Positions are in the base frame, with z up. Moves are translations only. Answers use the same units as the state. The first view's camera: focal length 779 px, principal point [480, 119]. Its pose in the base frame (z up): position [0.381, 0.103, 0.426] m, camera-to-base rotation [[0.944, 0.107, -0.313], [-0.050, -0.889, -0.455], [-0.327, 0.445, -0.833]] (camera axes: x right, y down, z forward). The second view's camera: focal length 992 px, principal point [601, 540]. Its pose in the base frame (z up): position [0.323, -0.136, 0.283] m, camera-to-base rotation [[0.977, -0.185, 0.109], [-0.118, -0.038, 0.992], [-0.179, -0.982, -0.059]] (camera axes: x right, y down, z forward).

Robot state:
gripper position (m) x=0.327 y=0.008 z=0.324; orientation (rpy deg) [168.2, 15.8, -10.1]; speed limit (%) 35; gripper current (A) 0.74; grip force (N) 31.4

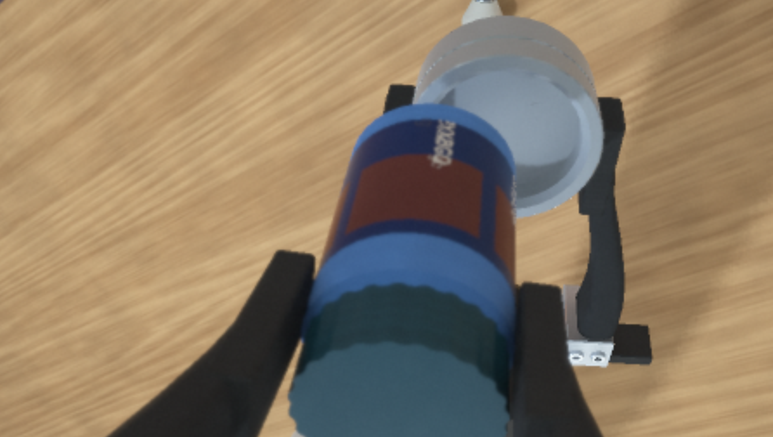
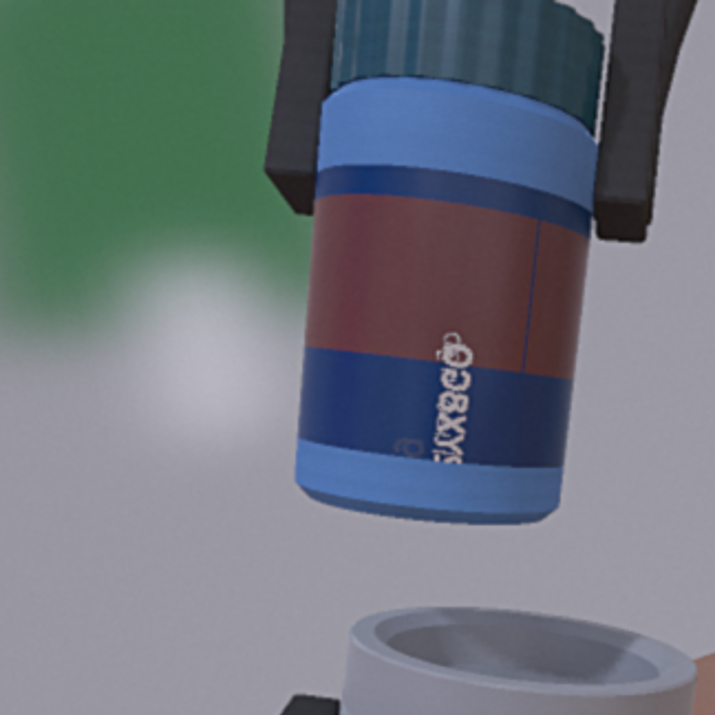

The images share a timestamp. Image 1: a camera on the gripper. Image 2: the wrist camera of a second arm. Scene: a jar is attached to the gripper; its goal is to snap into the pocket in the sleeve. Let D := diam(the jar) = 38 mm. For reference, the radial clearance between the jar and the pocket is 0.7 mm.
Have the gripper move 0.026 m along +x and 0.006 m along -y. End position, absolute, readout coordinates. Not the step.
x=0.353 y=0.002 z=0.324
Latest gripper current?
0.74 A
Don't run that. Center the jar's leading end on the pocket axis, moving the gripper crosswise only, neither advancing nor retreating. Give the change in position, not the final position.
x=0.015 y=-0.006 z=-0.005
